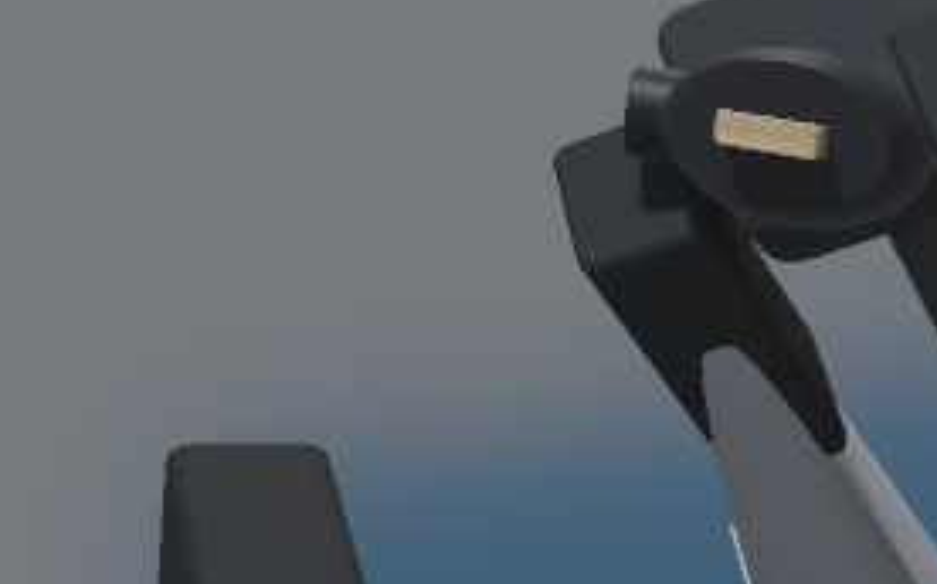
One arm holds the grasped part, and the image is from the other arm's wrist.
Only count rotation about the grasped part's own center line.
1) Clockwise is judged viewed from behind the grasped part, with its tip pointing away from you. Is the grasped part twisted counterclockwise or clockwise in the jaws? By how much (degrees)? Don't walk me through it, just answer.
29.6° counterclockwise
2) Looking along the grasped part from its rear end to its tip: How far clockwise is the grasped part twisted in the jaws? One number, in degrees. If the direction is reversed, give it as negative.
-29.6
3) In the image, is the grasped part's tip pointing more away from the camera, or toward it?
Toward
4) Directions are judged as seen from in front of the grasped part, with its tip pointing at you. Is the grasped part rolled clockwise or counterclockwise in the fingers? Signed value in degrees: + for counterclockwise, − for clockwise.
-29.6
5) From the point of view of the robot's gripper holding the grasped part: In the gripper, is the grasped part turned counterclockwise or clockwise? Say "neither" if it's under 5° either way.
Counterclockwise
